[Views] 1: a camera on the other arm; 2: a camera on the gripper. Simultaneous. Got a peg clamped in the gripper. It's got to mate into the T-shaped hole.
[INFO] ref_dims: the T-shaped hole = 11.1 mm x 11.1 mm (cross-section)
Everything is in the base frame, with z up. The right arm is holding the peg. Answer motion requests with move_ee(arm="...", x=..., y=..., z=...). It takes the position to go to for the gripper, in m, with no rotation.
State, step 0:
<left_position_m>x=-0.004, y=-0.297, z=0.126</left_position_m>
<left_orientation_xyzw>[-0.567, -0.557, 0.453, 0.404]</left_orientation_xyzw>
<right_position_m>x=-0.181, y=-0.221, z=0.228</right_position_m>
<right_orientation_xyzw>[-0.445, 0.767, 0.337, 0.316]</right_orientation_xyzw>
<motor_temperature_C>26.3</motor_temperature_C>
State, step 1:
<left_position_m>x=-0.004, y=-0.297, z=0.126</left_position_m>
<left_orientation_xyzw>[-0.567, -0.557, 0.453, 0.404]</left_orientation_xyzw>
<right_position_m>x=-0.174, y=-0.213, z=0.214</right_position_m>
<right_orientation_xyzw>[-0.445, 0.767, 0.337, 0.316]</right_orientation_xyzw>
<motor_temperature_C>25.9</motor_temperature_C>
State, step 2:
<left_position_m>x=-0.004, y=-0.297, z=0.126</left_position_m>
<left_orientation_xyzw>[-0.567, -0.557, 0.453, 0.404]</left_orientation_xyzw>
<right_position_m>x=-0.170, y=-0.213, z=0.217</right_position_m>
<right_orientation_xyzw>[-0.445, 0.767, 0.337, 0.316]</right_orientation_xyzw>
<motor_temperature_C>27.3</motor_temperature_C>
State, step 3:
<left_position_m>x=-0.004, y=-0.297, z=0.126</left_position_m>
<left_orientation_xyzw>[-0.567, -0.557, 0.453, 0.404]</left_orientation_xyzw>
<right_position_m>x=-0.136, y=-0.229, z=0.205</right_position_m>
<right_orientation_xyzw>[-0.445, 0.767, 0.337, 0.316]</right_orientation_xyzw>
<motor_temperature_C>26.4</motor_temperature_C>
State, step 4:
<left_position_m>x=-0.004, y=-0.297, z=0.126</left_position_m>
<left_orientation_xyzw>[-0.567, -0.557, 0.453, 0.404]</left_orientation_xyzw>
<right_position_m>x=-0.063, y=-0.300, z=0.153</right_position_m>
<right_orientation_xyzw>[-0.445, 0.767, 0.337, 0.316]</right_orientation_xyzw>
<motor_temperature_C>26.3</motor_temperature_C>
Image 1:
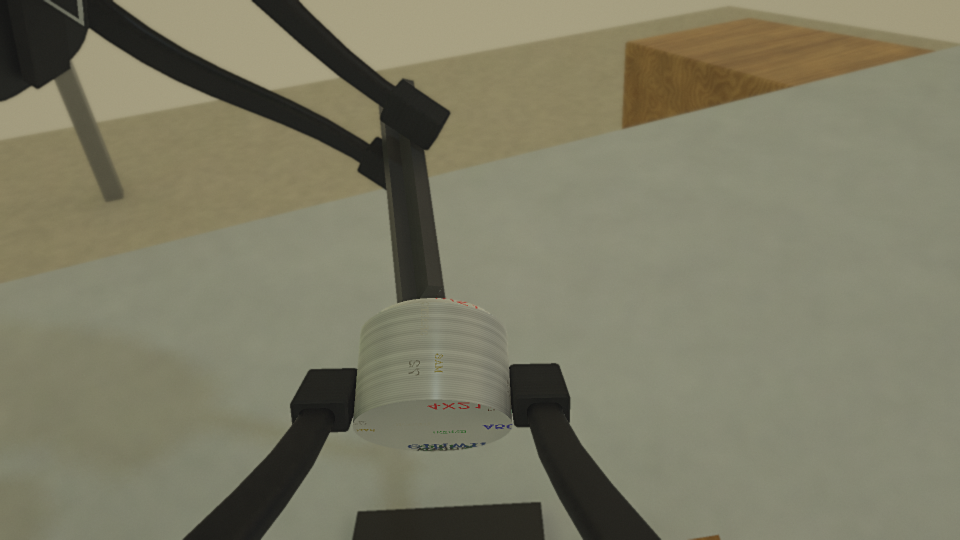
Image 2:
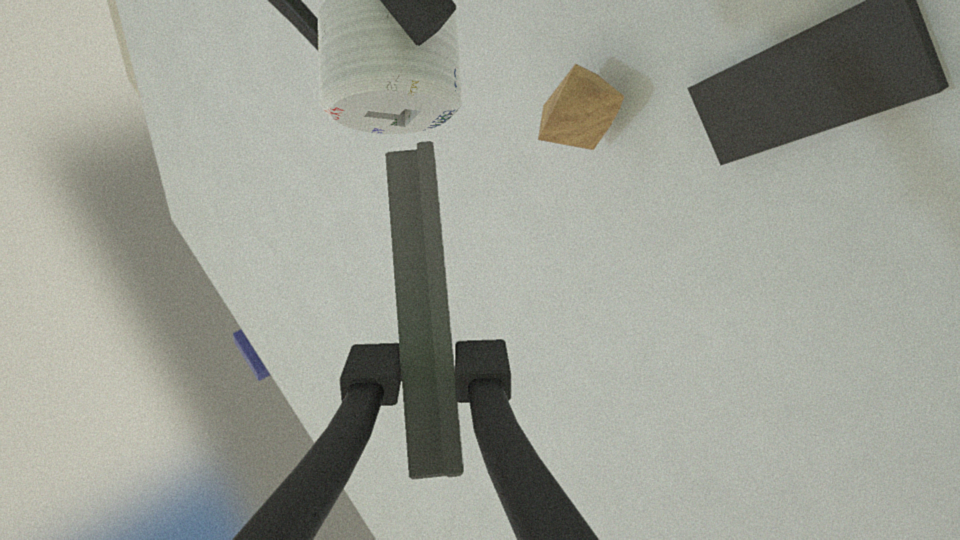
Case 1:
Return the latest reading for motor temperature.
26.3 C
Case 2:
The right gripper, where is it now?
x=-0.063, y=-0.300, z=0.153
